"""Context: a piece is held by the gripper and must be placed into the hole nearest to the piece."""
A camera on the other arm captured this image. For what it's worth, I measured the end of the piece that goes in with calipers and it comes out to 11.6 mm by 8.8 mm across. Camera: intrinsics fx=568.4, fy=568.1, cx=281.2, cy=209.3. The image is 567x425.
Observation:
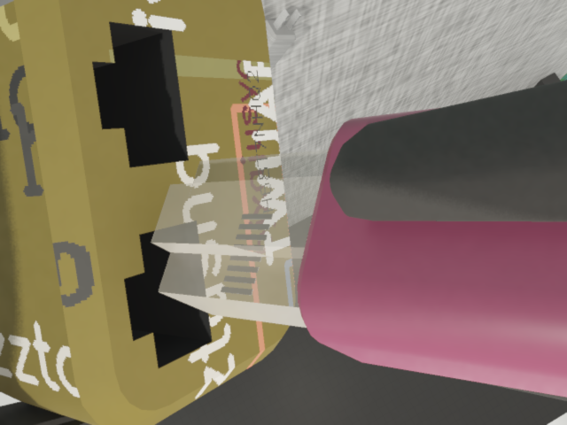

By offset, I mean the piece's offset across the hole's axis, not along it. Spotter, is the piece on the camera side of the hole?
Yes
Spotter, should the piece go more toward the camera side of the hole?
No
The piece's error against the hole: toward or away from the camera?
Toward
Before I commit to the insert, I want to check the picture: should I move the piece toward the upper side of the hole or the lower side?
Move it toward the lower side in the picture.
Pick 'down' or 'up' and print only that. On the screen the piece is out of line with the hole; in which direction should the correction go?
down
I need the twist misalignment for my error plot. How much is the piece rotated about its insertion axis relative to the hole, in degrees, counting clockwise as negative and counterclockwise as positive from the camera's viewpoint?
-33°
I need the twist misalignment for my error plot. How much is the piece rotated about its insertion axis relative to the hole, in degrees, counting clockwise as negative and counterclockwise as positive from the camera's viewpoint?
-33°
